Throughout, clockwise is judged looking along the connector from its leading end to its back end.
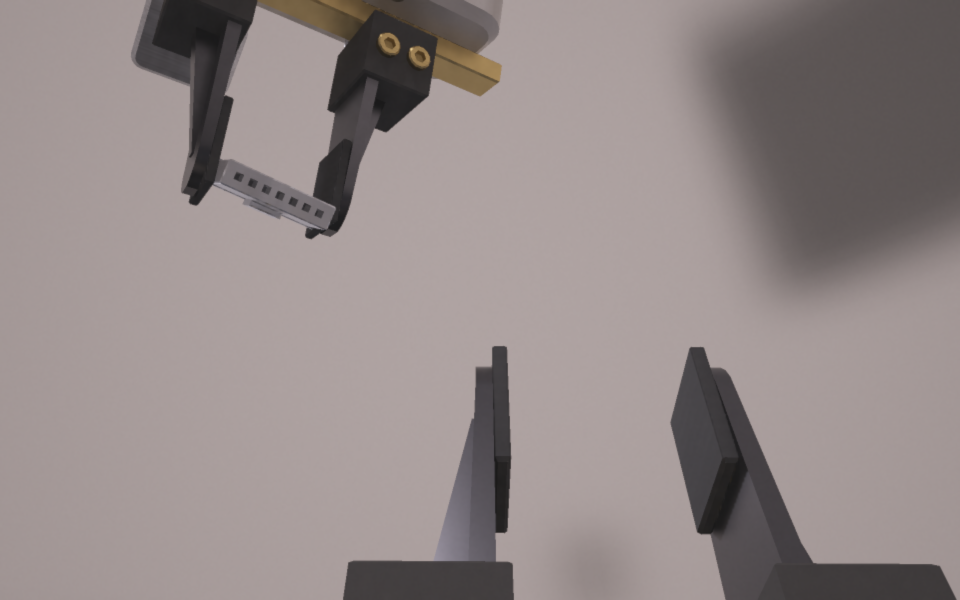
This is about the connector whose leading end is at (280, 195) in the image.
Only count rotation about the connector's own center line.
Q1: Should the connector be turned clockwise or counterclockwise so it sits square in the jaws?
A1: Counterclockwise
